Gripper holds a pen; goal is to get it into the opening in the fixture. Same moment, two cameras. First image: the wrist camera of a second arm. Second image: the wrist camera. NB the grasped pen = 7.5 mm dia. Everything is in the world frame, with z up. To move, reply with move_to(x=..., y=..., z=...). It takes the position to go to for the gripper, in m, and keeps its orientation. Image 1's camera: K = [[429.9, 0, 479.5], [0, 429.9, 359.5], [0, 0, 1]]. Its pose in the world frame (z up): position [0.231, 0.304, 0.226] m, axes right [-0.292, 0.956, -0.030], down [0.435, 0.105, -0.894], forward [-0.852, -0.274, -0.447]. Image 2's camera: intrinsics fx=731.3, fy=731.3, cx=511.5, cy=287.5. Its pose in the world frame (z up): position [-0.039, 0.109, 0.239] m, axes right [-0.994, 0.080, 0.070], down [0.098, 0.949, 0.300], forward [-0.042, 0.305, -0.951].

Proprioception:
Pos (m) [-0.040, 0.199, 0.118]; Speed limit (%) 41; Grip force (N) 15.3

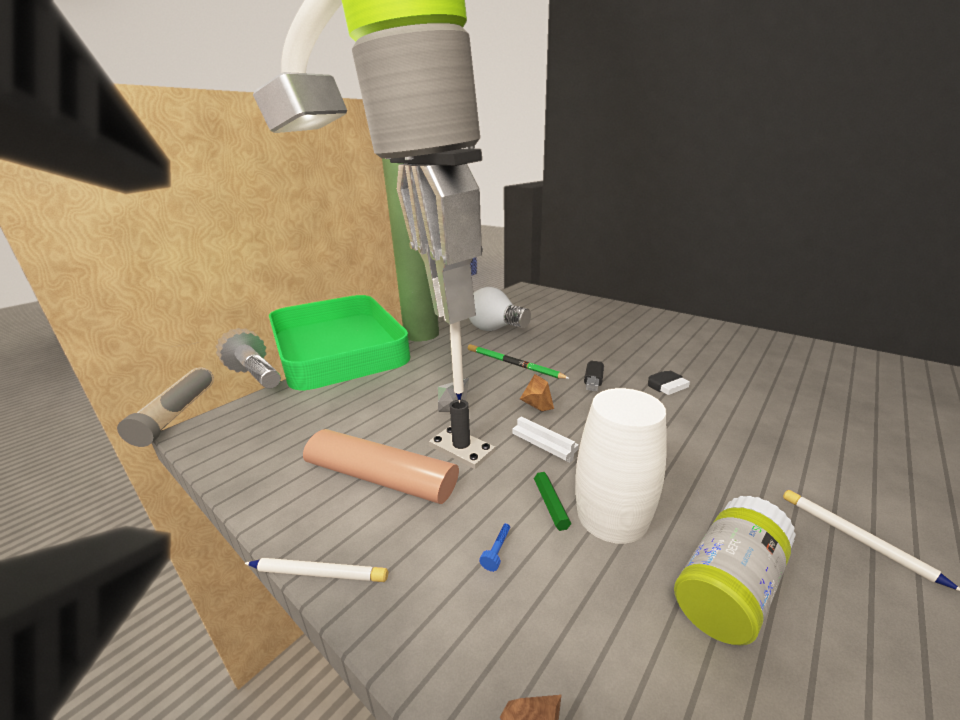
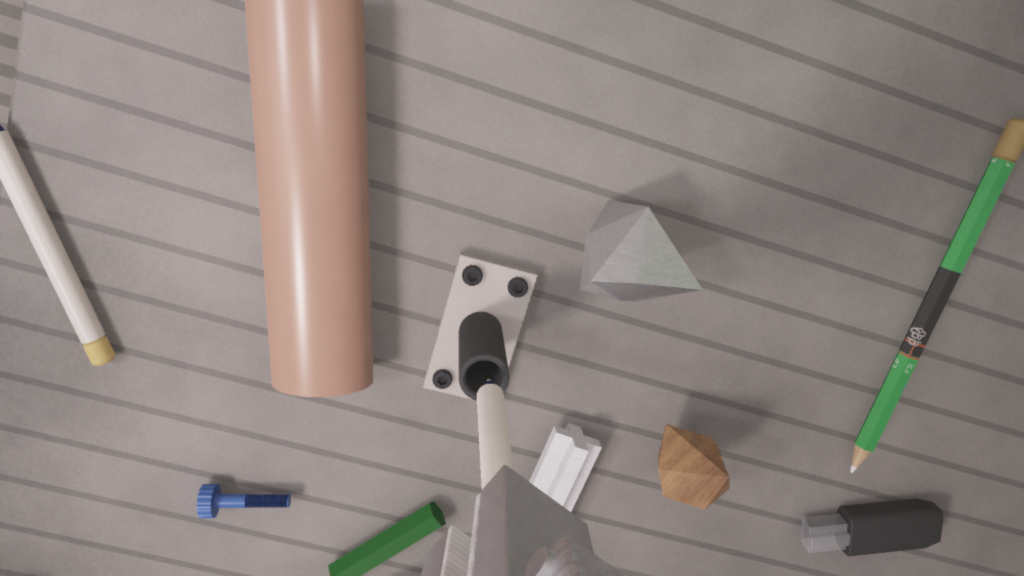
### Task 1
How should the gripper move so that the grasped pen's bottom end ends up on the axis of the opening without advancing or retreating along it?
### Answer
move_to(x=-0.039, y=0.199, z=0.118)
